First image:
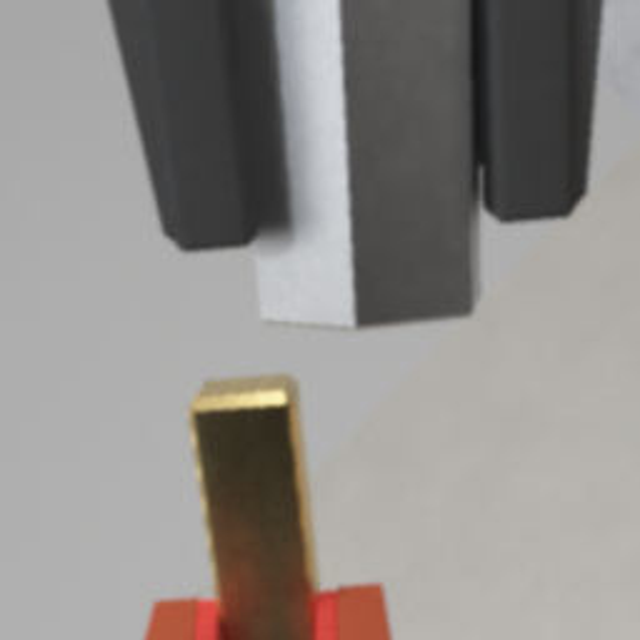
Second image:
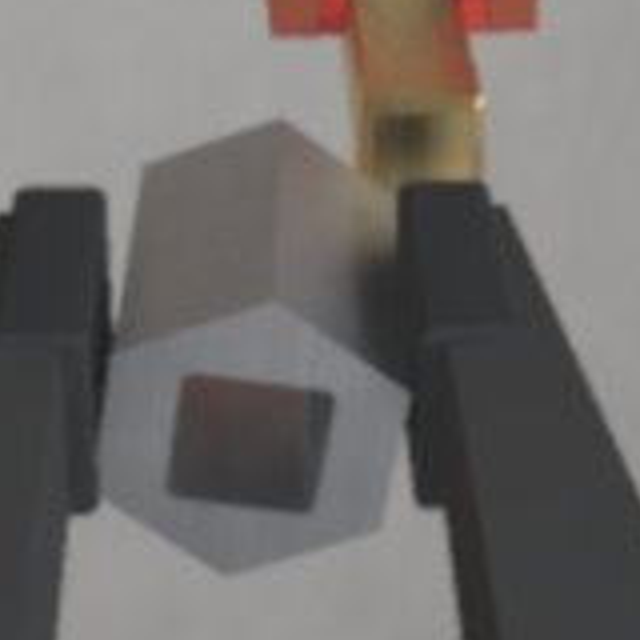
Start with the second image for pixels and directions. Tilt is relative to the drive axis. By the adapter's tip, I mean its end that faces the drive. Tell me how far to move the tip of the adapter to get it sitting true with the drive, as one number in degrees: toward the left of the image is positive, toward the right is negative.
2°
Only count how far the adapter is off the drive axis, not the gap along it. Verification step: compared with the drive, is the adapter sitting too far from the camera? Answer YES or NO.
YES
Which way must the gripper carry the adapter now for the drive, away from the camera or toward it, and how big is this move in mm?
Toward the camera, 3 mm.
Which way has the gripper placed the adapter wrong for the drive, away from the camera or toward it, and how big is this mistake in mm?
Away from the camera, 3 mm.
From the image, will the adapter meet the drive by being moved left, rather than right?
No
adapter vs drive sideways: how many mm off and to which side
13 mm, left
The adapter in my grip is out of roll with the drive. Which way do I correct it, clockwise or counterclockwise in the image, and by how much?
Counterclockwise, by 9°.
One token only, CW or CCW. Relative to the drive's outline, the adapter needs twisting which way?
CCW
